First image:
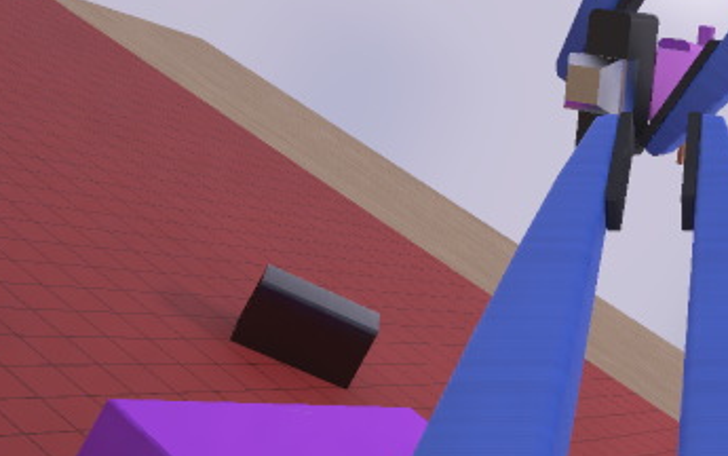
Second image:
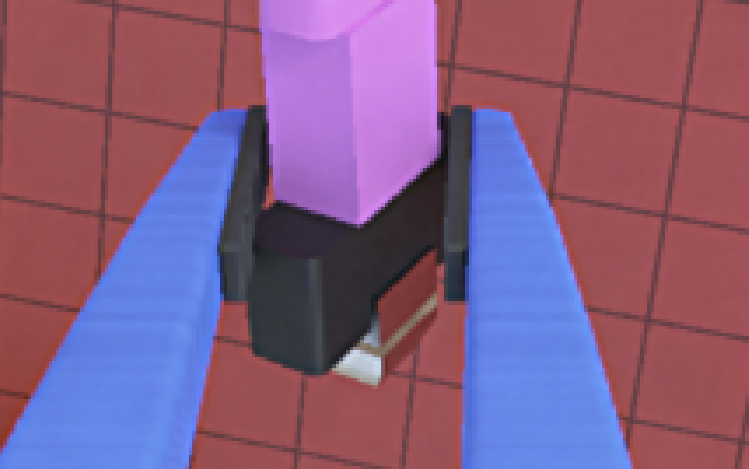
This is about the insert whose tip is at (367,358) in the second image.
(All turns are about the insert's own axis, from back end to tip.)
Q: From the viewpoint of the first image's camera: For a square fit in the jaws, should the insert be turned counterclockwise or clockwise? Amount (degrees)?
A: Clockwise, 30°
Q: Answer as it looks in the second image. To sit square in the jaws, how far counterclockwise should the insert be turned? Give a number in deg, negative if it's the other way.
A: 30
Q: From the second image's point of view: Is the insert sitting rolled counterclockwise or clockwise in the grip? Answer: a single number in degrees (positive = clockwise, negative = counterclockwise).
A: 30
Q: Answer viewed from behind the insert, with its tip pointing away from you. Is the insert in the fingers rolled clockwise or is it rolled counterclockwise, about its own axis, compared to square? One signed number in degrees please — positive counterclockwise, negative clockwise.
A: -30
